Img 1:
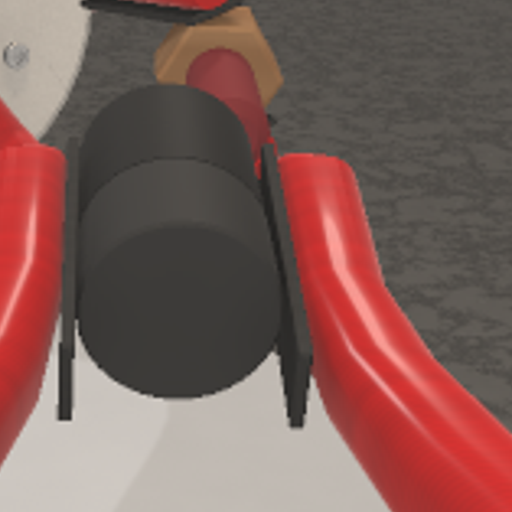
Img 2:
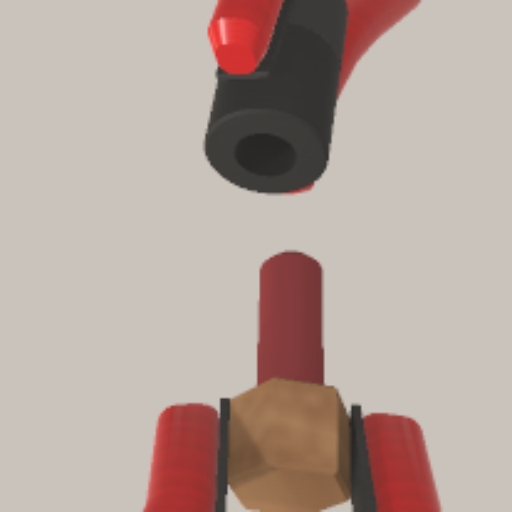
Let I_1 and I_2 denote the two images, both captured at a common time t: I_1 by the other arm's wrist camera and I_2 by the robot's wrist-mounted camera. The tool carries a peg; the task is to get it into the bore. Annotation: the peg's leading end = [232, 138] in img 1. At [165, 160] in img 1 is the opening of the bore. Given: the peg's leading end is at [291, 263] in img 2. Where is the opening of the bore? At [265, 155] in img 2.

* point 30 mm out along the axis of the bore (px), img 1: [153, 39]
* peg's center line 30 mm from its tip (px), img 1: [214, 56]
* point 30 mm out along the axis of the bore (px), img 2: [228, 361]
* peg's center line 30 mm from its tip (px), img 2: [288, 487]
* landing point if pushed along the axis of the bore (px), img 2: [302, 191]
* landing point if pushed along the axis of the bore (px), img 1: [242, 192]

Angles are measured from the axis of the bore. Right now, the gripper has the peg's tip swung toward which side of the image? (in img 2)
Left

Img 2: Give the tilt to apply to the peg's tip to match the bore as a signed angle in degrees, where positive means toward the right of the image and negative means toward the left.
+6°

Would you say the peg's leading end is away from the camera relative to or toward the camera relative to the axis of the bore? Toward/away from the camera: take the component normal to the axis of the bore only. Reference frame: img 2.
away

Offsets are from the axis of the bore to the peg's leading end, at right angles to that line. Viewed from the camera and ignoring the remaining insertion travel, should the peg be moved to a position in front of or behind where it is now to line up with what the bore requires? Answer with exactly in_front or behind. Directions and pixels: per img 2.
in_front

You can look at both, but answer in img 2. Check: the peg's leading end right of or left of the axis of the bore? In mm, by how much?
right, 5.3 mm

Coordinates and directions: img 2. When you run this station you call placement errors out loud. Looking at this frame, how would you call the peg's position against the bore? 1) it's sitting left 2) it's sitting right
2

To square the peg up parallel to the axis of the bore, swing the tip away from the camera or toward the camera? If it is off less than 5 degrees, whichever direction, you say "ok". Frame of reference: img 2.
ok

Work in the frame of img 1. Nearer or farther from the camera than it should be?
farther

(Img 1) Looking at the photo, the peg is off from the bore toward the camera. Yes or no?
No
